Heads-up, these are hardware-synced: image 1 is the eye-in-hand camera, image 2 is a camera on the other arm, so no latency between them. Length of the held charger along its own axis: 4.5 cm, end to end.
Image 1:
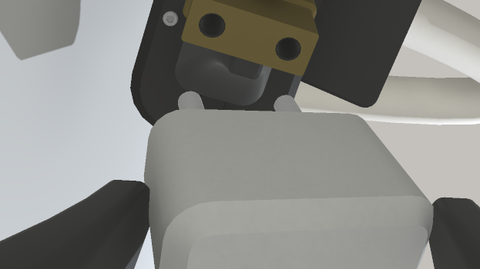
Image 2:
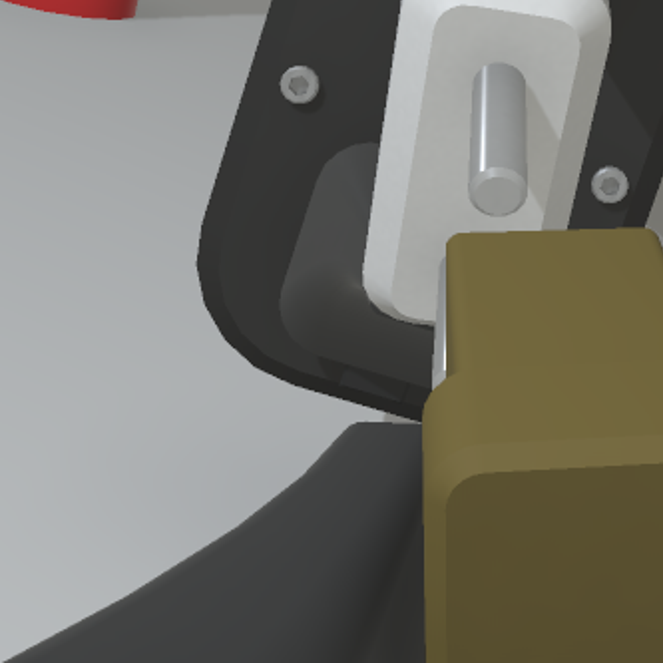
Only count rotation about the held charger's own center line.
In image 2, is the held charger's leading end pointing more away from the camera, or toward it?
Toward
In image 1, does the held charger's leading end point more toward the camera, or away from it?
Away
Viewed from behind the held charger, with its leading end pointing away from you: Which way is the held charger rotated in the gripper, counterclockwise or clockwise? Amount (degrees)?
Clockwise, 10°
